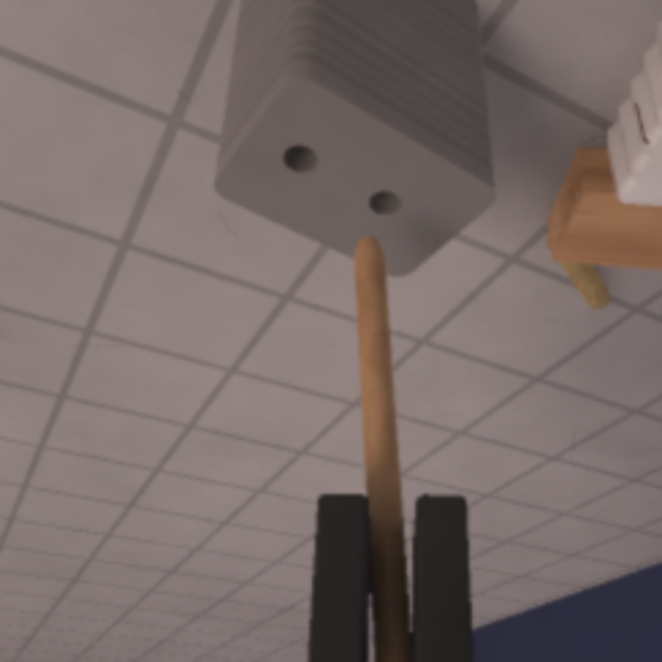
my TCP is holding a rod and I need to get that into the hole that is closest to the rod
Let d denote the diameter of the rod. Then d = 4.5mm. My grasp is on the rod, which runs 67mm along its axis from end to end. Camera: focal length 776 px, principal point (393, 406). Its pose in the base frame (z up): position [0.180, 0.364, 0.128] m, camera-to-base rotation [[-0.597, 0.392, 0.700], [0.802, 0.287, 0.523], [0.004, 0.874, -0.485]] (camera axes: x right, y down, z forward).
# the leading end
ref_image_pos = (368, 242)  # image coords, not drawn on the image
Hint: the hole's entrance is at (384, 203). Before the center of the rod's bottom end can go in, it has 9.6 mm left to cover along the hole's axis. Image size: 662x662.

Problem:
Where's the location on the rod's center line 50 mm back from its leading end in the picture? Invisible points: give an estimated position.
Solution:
(390, 601)
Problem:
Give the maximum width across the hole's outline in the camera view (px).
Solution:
33 px
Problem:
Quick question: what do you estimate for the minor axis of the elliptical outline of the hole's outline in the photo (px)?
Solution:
23 px
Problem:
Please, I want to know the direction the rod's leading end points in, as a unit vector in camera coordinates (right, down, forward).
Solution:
[-0.06, -0.92, 0.39]
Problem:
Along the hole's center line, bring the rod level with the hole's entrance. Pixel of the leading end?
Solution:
(369, 192)
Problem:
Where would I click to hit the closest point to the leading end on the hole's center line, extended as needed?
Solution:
(384, 252)
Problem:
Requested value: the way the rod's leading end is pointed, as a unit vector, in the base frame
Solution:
[-0.05, -0.11, -0.99]
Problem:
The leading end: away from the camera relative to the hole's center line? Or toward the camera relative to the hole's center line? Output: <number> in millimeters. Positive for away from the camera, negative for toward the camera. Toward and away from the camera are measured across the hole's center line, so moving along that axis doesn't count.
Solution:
-2
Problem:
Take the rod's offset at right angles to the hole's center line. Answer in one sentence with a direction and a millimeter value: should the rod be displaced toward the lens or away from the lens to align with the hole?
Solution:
It should be displaced 2 mm away from the lens.
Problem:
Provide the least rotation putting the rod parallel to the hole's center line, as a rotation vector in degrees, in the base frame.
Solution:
[6, -3, 0]
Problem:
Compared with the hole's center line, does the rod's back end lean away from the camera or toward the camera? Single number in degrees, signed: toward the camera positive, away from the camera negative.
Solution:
-6
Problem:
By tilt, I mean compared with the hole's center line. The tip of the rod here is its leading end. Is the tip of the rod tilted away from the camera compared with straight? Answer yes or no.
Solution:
no
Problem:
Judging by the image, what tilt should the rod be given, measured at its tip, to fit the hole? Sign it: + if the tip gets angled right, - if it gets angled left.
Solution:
4°
